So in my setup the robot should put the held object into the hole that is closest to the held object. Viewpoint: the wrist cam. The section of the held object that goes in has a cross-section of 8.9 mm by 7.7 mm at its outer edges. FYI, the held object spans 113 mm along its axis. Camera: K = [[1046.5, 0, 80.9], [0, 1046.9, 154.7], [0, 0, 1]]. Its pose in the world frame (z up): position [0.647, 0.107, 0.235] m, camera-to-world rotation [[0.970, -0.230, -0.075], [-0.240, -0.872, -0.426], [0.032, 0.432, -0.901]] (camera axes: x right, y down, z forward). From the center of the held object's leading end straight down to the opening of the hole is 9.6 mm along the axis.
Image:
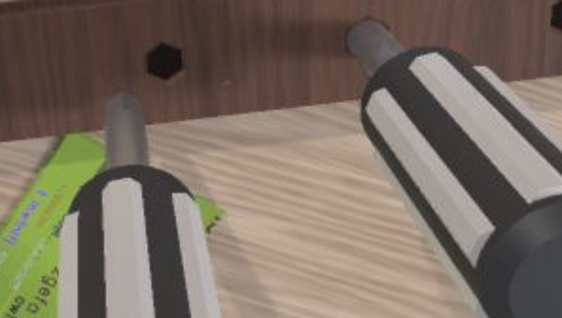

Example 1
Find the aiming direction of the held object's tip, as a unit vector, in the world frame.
[0.04, 0.03, -1.00]
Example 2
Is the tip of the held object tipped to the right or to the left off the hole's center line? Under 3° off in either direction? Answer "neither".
neither
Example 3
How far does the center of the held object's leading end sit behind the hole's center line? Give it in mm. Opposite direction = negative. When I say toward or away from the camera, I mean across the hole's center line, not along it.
4.2
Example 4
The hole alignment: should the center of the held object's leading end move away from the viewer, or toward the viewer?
Toward
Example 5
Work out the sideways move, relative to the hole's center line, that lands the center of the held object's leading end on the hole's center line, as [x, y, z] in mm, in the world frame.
[11.4, 4.2, 0.0]
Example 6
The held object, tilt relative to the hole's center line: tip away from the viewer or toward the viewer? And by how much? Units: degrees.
2° toward
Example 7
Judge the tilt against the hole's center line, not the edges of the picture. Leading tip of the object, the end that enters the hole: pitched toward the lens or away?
Toward the lens
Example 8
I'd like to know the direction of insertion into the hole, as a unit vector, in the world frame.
[0.00, 0.00, -1.00]
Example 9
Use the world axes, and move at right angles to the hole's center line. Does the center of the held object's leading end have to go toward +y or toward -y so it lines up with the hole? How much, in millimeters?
4.2 mm +y
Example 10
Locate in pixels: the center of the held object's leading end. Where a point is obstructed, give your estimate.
(123, 108)
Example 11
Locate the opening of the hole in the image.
(165, 63)
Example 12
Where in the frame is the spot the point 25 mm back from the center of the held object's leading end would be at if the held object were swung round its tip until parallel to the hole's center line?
(131, 157)
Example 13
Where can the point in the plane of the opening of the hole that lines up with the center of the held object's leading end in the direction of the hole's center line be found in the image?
(120, 92)
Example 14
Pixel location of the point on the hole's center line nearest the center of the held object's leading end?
(169, 79)
